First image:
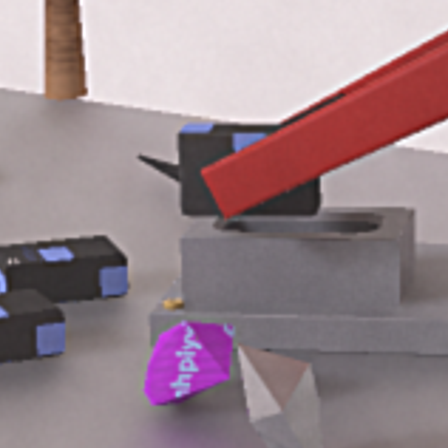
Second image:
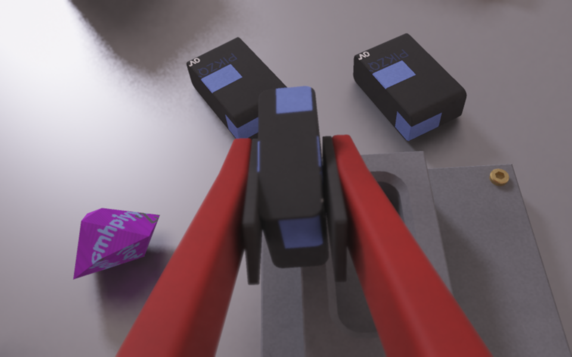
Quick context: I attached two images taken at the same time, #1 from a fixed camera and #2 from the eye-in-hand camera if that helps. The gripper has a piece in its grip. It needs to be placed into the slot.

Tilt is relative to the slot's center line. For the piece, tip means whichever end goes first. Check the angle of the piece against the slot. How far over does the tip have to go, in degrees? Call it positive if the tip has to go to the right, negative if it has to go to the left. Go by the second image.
-2.7°
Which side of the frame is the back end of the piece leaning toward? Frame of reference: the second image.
Left
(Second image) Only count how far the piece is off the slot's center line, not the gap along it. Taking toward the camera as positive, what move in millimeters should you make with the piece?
8.3 mm
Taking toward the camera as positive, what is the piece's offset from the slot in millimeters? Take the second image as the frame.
-8.3 mm
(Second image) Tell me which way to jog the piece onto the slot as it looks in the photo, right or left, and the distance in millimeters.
Right, 18.0 millimeters
